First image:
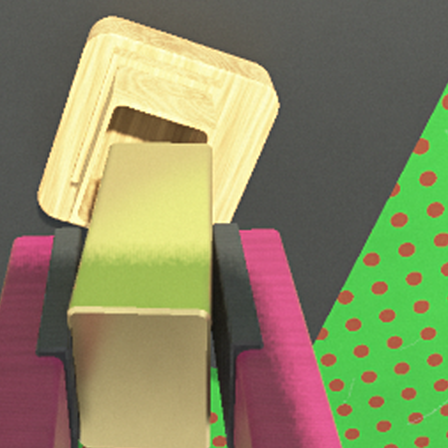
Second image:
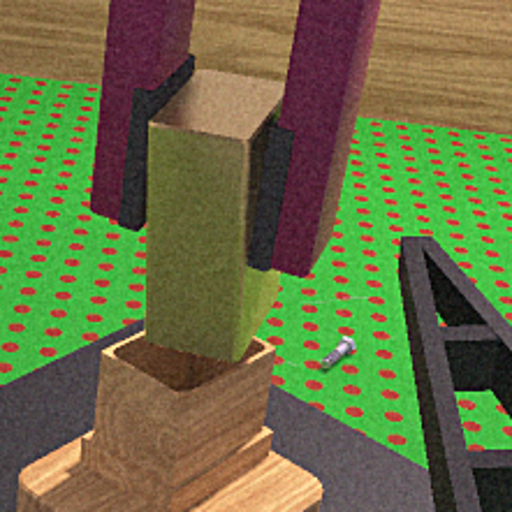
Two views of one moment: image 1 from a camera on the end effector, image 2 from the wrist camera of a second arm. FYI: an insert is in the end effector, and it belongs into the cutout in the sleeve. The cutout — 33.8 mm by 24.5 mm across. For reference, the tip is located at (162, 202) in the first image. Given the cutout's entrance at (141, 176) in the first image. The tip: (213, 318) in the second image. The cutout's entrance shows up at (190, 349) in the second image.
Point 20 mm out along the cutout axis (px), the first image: (139, 215)
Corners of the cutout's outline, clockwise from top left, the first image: (115, 102), (210, 133), (165, 245), (75, 218)
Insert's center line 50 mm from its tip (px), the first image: (145, 352)
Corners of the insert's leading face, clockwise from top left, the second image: (193, 277), (276, 296), (235, 364), (146, 342)
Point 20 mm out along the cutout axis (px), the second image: (199, 280)
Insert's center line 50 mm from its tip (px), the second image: (221, 135)
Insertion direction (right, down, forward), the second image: [-0.10, 0.88, 0.46]
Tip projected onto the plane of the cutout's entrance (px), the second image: (207, 357)
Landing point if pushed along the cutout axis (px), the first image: (162, 181)
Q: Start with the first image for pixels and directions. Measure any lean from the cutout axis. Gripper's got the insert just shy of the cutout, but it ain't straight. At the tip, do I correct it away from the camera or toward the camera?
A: Away
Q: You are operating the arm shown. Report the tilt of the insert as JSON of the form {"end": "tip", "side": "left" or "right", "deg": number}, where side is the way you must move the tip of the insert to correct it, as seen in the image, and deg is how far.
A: {"end": "tip", "side": "left", "deg": 3}
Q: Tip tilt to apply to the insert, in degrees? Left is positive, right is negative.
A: +3°
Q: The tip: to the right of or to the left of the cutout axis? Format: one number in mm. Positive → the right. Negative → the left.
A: 5.3
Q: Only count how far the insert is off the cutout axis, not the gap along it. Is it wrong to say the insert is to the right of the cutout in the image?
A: No
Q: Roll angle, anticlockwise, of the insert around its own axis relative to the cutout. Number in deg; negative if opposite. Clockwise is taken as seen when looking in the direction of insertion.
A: 20
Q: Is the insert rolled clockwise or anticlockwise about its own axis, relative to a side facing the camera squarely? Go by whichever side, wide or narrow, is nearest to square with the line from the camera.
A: Anticlockwise
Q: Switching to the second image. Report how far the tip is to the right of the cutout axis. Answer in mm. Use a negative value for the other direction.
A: 4.6
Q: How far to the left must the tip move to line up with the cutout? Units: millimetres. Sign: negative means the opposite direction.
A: 4.6
